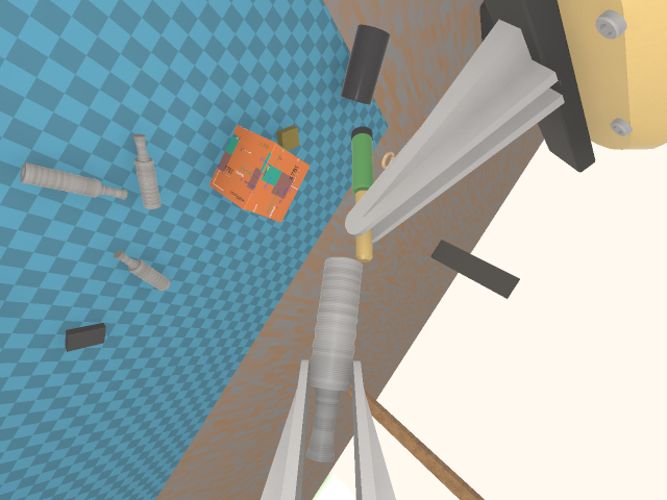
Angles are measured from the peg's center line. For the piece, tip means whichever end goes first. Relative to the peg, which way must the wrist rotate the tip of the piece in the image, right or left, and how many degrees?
Left, 6 degrees
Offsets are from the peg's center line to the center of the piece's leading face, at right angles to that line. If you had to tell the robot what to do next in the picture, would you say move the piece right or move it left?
I'd say move it right.
